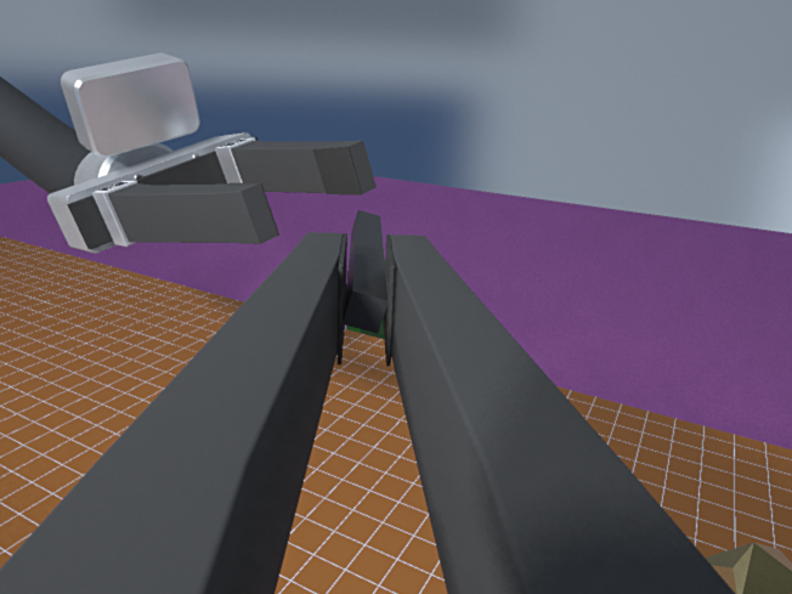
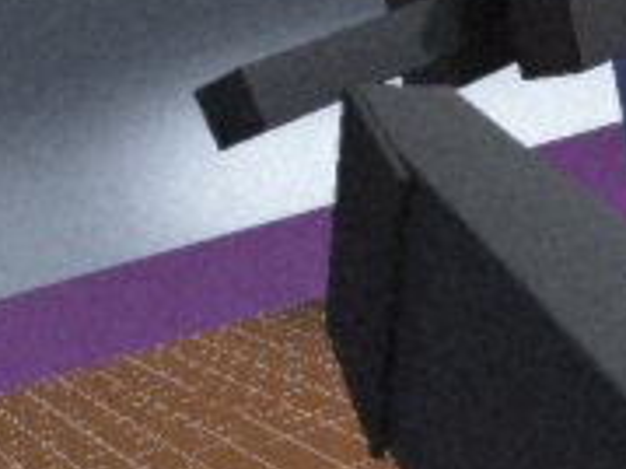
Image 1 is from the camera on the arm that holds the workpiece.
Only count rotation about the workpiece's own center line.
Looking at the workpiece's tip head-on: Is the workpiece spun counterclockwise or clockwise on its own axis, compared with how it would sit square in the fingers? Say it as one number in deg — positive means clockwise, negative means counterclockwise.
-15
